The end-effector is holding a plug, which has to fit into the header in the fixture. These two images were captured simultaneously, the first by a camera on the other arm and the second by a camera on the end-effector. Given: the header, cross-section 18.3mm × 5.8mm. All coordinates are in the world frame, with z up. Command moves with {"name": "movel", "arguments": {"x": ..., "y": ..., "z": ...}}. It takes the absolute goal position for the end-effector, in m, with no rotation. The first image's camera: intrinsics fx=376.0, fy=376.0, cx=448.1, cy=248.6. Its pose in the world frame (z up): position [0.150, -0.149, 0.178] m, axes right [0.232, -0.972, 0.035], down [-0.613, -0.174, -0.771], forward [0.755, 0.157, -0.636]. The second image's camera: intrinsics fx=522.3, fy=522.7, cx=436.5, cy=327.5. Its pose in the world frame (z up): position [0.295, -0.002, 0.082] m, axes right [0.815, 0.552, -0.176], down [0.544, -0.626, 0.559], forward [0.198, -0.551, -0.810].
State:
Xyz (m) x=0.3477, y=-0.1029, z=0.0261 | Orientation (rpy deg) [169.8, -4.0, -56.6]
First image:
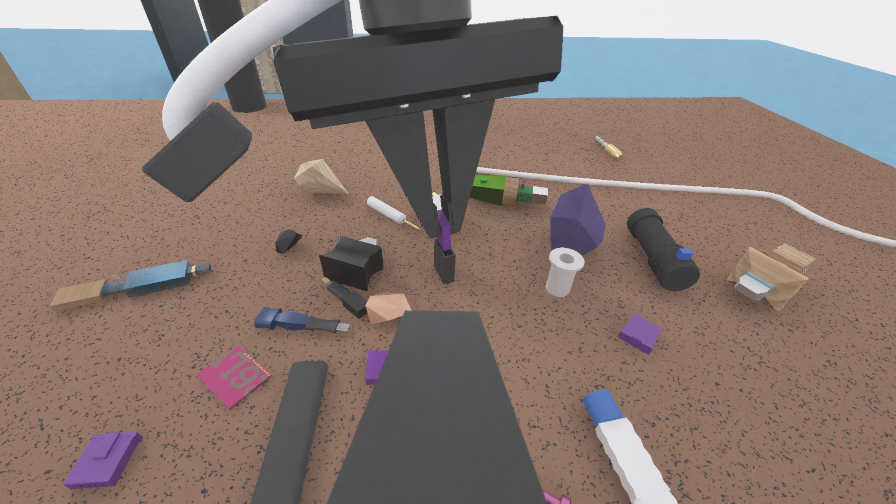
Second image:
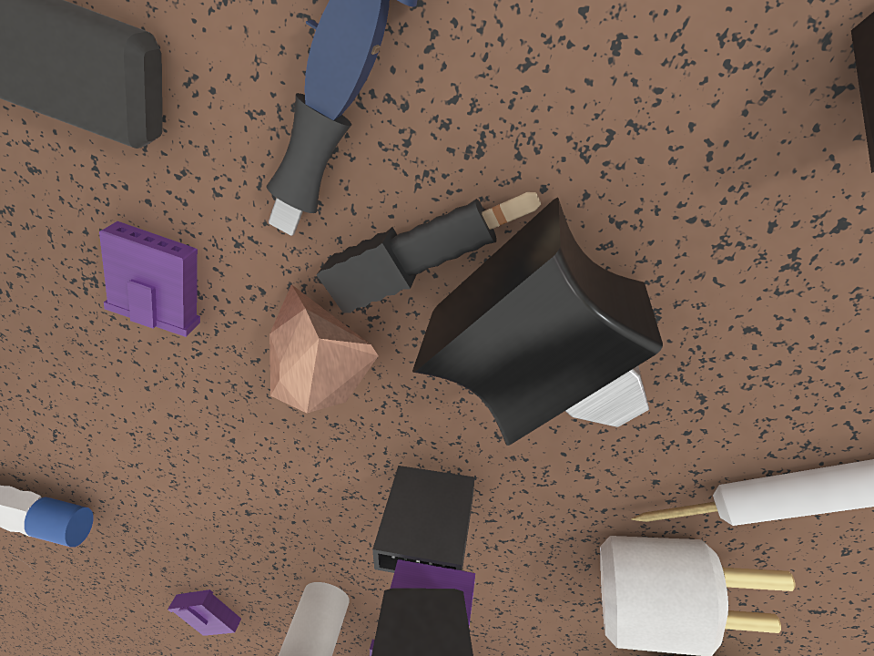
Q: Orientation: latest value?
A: [169.8, -4.0, -56.6]
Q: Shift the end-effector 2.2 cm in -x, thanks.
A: {"name": "movel", "arguments": {"x": 0.3257, "y": -0.1029, "z": 0.0261}}
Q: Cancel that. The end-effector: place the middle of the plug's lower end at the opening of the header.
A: {"name": "movel", "arguments": {"x": 0.3437, "y": -0.1052, "z": 0.0258}}
